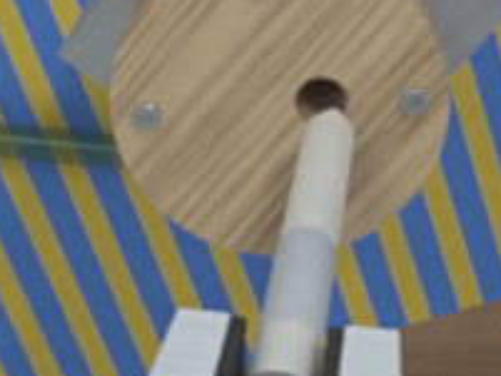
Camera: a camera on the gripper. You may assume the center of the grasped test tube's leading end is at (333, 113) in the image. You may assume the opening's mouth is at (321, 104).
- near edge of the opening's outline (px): (320, 80)
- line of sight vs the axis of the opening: 23°
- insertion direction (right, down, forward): [-0.02, -0.34, 0.94]
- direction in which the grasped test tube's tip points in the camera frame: [0.09, -0.42, 0.90]
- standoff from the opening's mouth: 0.2 cm
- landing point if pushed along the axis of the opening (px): (333, 110)
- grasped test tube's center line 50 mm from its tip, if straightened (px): (341, 230)

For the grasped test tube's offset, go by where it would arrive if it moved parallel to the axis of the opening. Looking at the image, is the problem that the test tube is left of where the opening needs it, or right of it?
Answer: It's right of it.

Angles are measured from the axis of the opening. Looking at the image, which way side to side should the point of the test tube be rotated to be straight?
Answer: Left

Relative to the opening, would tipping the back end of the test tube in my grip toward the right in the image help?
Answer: Yes

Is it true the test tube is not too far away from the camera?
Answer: No

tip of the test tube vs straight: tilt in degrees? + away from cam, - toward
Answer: -4°

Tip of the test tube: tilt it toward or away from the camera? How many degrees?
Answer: Away, 4°
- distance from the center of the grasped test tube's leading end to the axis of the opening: 0.3 cm
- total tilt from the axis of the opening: 8°
